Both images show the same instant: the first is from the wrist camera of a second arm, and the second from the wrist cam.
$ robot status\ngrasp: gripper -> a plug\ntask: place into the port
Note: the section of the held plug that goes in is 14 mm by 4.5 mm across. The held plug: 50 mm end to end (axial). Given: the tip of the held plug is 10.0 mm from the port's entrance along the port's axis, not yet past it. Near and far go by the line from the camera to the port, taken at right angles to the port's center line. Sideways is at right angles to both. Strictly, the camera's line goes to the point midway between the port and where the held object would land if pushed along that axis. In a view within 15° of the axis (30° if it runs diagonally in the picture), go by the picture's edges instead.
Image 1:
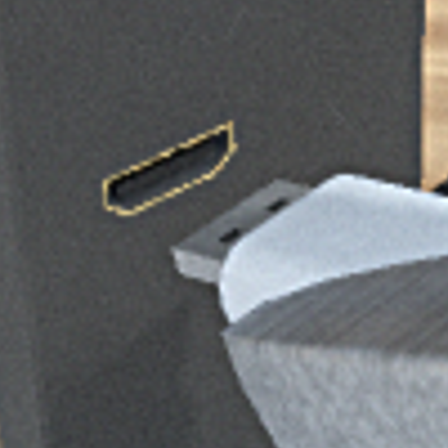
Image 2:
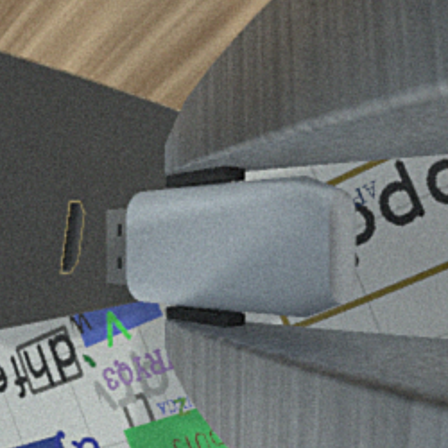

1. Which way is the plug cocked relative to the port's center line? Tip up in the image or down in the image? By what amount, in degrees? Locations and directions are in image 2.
Down, 8 degrees
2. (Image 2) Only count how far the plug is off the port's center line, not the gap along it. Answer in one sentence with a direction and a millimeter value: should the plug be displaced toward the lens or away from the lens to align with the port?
It should be displaced 0.8 mm toward the lens.
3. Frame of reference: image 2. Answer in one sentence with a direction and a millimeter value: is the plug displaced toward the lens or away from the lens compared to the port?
It is displaced 0.8 mm away from the lens.
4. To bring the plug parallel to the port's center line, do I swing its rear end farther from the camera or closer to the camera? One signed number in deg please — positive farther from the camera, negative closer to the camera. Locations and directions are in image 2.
20
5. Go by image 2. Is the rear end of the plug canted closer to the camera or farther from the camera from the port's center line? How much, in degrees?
Closer, 20 degrees
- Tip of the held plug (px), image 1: (229, 233)
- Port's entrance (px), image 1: (170, 172)
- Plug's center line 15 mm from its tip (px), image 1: (340, 263)
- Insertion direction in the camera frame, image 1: [-0.61, -0.54, 0.58]
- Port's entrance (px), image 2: (73, 237)
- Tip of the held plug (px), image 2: (115, 246)
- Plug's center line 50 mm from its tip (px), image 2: (340, 246)
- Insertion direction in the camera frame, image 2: [-0.89, -0.19, 0.42]
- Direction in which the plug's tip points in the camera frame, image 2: [-0.72, 0.00, 0.70]
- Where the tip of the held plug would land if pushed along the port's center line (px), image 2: (75, 237)
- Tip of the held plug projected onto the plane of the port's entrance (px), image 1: (171, 179)
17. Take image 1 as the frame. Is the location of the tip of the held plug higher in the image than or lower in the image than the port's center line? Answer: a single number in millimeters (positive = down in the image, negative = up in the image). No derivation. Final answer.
0.4
